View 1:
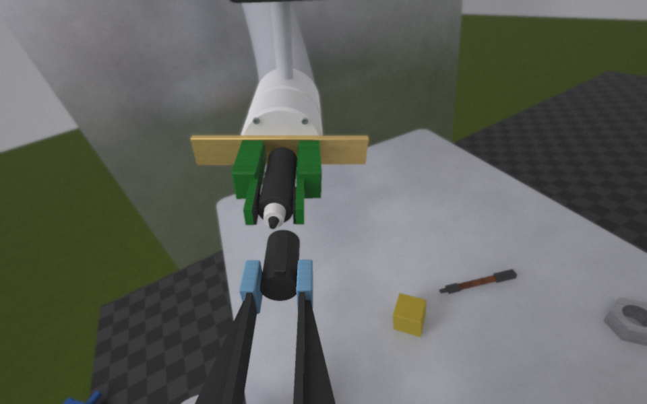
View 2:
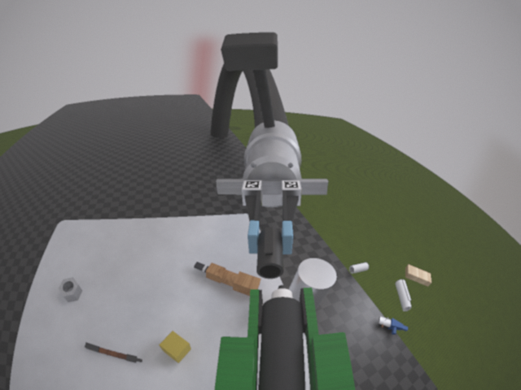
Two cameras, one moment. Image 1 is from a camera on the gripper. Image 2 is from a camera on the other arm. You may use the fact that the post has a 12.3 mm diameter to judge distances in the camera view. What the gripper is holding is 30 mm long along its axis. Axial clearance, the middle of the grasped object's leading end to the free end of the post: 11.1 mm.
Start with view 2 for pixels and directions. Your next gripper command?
Shift the grasped object 6.8 mm right. Then slide it straight on.
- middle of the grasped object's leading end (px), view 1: [283, 241]
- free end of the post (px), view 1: [272, 226]
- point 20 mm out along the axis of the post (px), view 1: [268, 254]
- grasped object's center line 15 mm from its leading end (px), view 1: [281, 263]
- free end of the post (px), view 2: [281, 286]
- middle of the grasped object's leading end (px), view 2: [270, 271]
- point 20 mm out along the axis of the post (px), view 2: [281, 260]
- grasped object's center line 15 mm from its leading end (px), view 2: [270, 253]
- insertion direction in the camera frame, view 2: [-0.05, 0.54, -0.84]
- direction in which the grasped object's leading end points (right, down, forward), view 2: [-0.04, 0.56, -0.82]
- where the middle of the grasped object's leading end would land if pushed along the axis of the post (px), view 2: [269, 286]
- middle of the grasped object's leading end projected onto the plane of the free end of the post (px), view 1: [285, 226]
